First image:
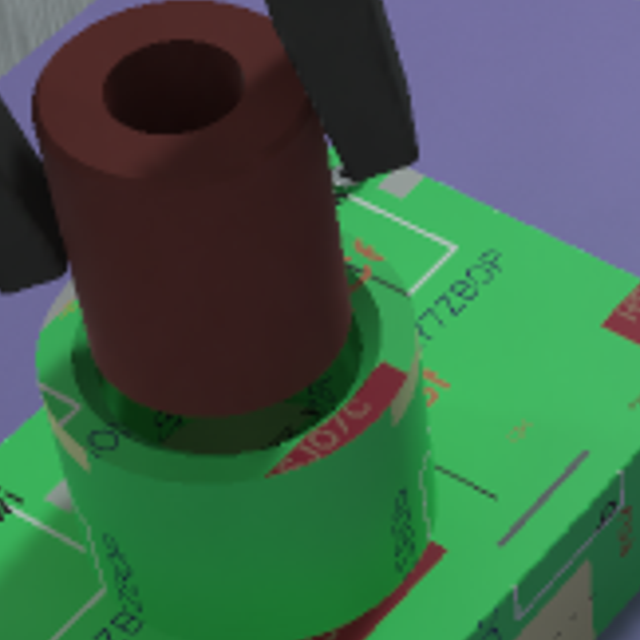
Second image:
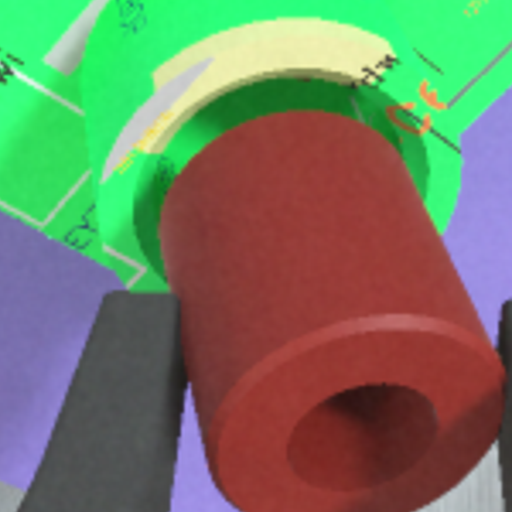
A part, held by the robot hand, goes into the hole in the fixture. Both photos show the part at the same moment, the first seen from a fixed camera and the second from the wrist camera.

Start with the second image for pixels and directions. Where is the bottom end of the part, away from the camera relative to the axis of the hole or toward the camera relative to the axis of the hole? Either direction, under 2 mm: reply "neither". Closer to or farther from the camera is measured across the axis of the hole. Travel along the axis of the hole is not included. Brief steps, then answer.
The second image: leading end at (288,221), hole at (283,200)
The first image: leading end at (220,320), hole at (227,341)
Let g be the gap along the axis, d the offset away from the second image's camera, and s the offset to the right in the second image
s ≈ -0.3 mm
In the second image it looks 2.0 mm out along the axis: 0.62 g + 0.79 d = 2.0
In the first image it looks 2.0 mm out along the axis: 0.71 g - 0.7 d + 0.12 s = 2.0
Solving: g = 3.0 mm, d = 0.2 mm
Answer: neither
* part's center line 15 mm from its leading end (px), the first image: (196,200)
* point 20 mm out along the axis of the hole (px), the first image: (195,181)
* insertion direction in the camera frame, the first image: [0.01, 0.60, 0.80]
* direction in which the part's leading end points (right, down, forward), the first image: [0.01, 0.60, 0.80]
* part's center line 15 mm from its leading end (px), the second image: (324,327)
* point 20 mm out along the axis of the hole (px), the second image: (332,341)
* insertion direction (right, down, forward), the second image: [-0.26, -0.66, 0.70]
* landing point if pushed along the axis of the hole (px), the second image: (281,202)
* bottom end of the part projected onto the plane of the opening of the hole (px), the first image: (224,343)
